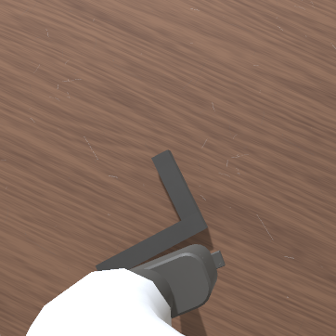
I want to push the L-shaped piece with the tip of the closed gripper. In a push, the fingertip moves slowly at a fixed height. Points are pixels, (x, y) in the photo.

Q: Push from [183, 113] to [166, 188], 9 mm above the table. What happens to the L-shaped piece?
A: It slides, and turns counterclockwise by about 15° (seen from above).
